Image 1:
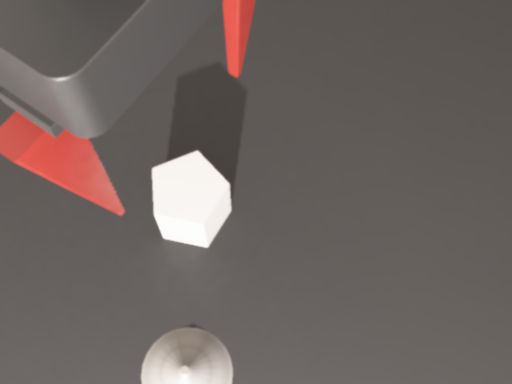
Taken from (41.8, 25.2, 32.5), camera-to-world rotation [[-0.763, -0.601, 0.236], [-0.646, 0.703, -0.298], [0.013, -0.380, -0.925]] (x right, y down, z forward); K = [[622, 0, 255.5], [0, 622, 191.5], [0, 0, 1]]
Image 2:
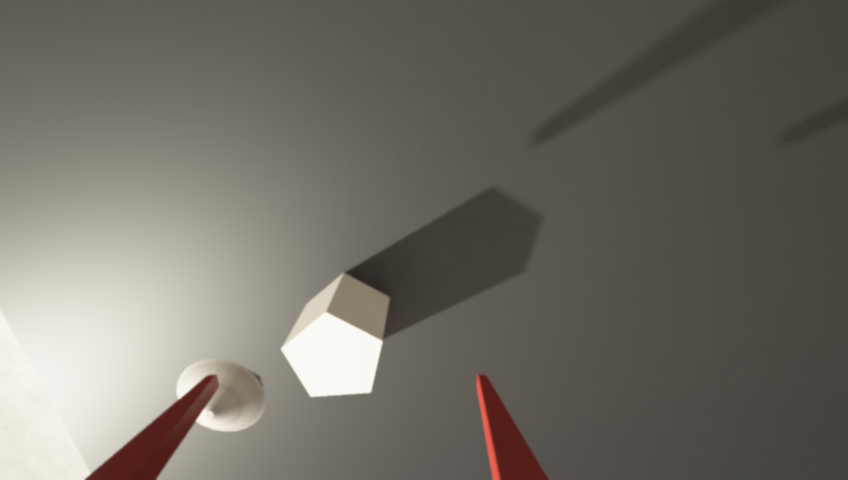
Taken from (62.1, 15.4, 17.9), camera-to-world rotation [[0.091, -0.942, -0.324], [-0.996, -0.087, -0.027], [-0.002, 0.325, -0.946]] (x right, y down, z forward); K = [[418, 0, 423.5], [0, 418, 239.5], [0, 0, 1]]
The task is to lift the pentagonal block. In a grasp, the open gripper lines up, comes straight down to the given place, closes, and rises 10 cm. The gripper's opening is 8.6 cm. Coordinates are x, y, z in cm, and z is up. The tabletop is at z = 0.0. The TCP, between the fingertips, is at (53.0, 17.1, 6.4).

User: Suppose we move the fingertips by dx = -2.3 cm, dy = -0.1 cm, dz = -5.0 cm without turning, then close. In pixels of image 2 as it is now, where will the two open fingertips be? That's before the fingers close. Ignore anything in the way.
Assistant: (275, 352) and (460, 352)

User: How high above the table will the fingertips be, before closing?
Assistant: 1.3 cm

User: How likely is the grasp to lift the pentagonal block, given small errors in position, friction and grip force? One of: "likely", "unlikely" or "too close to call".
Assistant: too close to call
